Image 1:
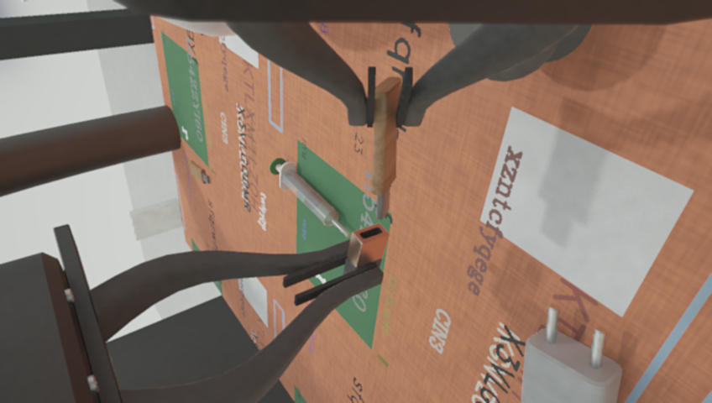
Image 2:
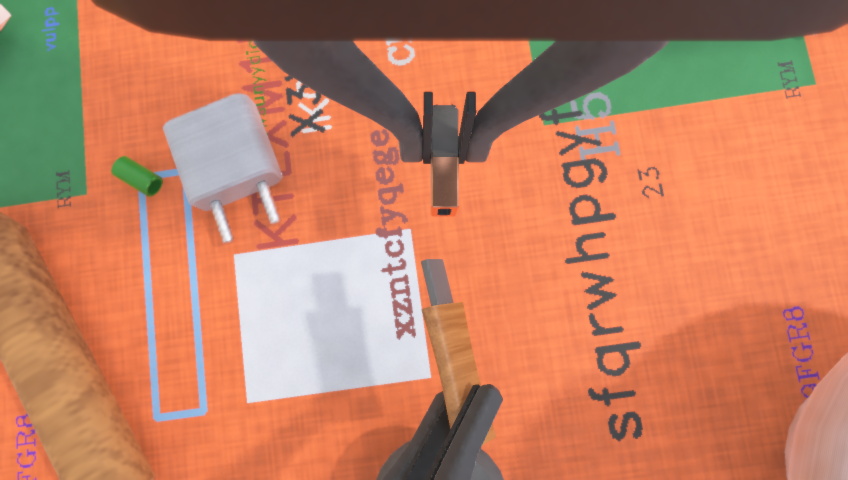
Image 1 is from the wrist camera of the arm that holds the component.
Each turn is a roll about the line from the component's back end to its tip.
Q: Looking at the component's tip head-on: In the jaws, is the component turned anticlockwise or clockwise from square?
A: anticlockwise

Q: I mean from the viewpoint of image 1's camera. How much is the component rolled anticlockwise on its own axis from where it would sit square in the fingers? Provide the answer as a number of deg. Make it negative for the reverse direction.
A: -21

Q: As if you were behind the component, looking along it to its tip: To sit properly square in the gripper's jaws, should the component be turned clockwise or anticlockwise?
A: anticlockwise

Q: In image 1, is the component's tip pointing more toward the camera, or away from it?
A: away

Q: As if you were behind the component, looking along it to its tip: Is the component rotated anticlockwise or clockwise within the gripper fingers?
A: clockwise
